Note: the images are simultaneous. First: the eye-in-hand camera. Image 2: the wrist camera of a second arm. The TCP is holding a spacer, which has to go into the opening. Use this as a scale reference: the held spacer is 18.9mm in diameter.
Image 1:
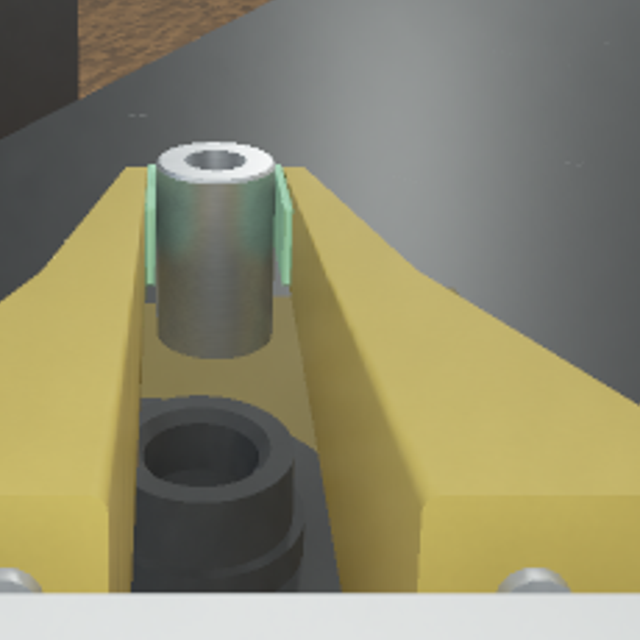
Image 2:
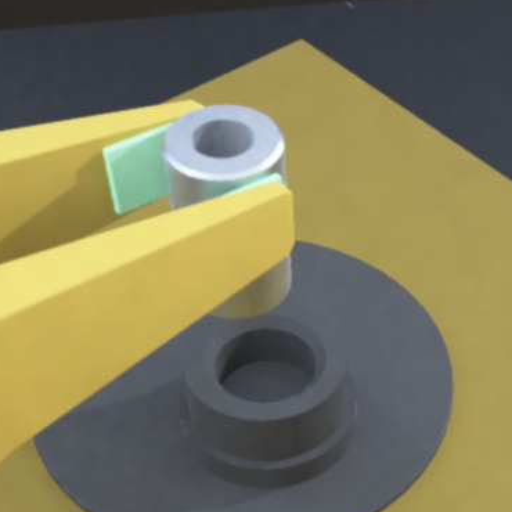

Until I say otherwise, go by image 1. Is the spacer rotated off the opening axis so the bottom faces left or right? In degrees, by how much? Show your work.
Bottom at (214, 330)
20 mm back along its center line: (215, 215)
If it were straight, that would be at (215, 215)
The difference has a component of 0.0 px left
At about 6.29 px/mm, that's 0.0 / 6.29 = 0.0 mm
Its back end leans asin(0.0 / 20) = 0° that way
=> 0°
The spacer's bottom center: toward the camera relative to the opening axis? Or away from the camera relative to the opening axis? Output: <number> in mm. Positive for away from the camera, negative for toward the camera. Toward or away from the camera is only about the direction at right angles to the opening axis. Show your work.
Image 1: bottom at (214, 330), opening at (201, 444)
Image 2: bottom at (237, 280), opening at (264, 357)
Let g be the gap along the axis, d the offset away from image 1's camera, and s the offset to the right in image 1
s ≈ 2.1 mm
In image 1 it looks 17.6 mm out along the axis: 0.84 g + 0.54 d = 17.6
In image 2 it looks -3.6 mm across the axis (right is positive): 0.89 d + 0.45 s = -3.6
Solving: g = 24.2 mm, d = -5.1 mm
=> -5.1
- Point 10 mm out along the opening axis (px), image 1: (201, 392)
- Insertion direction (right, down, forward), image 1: [0.00, 0.97, 0.24]
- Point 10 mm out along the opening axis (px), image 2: (261, 321)
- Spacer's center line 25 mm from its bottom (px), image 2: (225, 162)
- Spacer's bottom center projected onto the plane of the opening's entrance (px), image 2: (247, 374)
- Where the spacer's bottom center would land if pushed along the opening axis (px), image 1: (213, 462)
